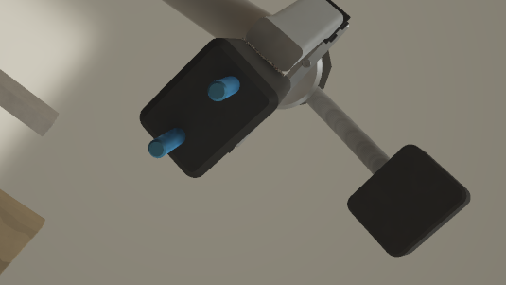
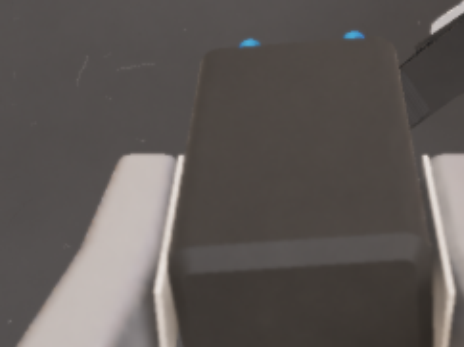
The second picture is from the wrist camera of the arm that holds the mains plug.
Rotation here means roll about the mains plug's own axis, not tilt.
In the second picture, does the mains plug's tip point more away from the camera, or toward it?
away
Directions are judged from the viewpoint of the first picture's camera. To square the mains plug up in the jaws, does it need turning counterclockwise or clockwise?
counterclockwise
